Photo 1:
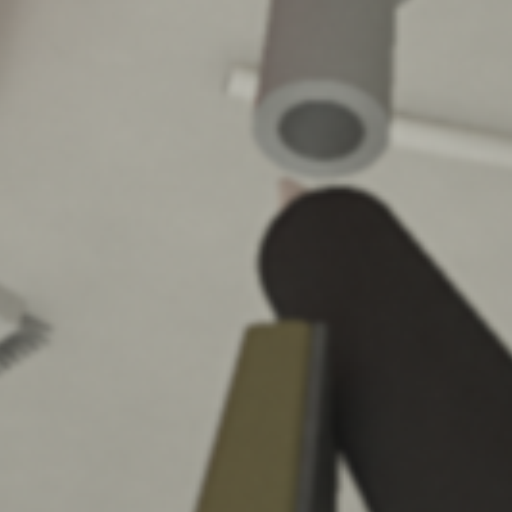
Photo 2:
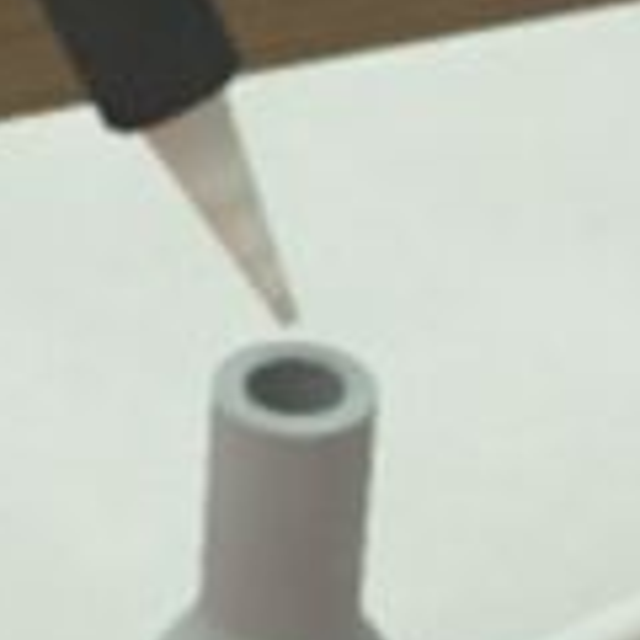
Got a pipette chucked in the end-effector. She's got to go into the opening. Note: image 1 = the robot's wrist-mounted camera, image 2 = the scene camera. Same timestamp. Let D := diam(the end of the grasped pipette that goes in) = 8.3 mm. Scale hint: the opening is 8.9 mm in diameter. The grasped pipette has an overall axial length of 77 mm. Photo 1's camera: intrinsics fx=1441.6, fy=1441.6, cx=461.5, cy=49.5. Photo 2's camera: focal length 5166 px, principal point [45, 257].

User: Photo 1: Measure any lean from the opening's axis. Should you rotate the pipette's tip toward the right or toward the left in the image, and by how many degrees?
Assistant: Toward the right, 13°
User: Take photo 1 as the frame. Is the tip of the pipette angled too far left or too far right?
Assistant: Too far left
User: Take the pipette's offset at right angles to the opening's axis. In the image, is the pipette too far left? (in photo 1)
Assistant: Yes
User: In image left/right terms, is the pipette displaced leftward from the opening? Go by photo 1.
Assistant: Yes
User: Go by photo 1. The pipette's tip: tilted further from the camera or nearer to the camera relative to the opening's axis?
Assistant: further
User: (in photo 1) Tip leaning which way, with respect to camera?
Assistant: Away from the camera.
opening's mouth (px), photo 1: [321, 131]
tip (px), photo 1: [285, 184]
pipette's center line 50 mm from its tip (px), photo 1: [425, 402]
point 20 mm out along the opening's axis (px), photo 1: [305, 288]
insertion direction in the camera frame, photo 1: [0.00, -0.67, 0.74]
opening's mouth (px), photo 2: [294, 386]
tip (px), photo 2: [291, 324]
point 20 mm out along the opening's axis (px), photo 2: [308, 183]
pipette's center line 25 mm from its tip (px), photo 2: [155, 58]
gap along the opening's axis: 8.1 mm
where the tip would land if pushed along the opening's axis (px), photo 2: [286, 405]
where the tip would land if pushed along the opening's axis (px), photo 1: [292, 125]
